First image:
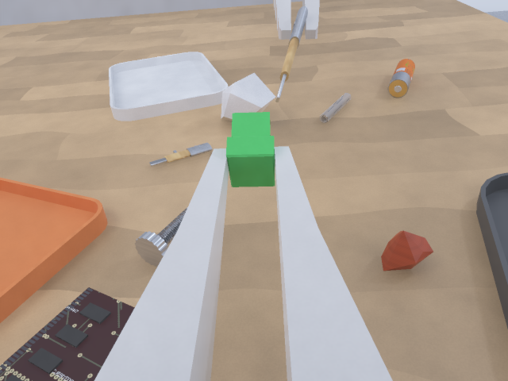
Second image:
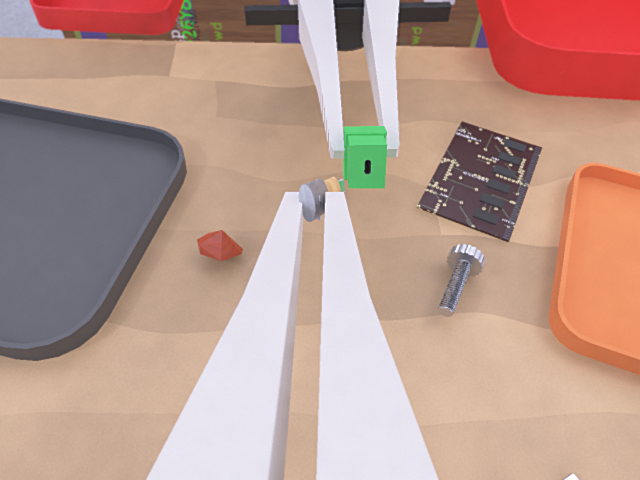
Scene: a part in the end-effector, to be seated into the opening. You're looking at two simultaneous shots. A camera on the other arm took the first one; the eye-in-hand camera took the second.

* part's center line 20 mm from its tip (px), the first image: (288, 63)
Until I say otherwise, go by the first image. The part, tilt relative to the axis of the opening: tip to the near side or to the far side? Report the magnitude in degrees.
far side, 16 deg
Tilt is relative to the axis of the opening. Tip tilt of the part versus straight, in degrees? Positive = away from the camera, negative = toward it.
+16°
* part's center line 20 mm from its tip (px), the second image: (330, 191)
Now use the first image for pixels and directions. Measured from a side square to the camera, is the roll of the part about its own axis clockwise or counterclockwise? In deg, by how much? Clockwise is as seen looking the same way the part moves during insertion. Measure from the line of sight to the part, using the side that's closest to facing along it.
Hard to tell from this view: probably between 5 deg clockwise and 24 deg counterclockwise. I'd look again from closer, or from another side.
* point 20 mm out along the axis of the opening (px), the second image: (372, 184)
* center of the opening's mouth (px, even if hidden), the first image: (252, 127)
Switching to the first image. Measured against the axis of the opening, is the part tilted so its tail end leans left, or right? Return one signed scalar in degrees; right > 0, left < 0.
15
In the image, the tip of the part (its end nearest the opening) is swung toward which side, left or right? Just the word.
left
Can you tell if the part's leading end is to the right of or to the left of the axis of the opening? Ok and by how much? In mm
right, 11.5 mm
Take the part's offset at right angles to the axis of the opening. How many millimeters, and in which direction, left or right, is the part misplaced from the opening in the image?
11.5 mm, right
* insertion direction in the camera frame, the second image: [-0.01, -0.46, 0.89]
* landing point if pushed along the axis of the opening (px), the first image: (278, 129)
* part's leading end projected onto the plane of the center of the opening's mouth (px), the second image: (340, 170)
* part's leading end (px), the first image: (277, 99)
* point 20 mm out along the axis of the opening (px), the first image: (252, 95)
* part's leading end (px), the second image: (342, 185)
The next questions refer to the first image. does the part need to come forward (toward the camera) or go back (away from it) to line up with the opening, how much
forward, 0.9 mm
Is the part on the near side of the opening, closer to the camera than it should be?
No
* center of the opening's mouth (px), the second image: (367, 167)
